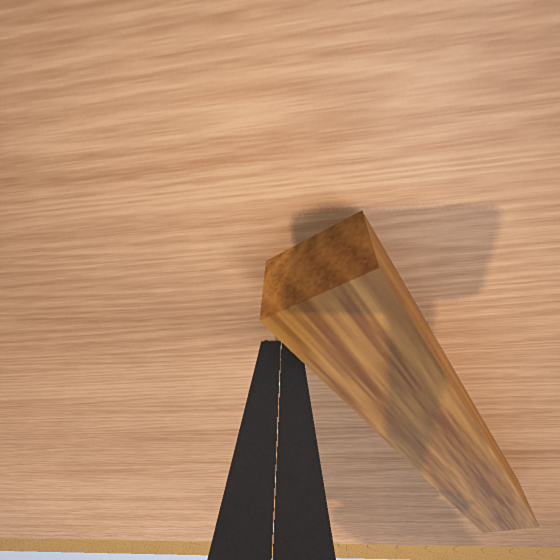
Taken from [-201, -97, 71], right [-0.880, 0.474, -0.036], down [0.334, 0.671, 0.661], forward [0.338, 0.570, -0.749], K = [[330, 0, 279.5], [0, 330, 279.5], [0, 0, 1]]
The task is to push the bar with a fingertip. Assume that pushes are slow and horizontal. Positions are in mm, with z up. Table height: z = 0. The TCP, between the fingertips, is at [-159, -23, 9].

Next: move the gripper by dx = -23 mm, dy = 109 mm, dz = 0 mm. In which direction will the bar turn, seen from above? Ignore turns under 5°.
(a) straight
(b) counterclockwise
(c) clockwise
a

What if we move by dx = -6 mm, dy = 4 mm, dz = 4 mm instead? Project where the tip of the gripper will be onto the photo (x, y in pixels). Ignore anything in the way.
[305, 364]
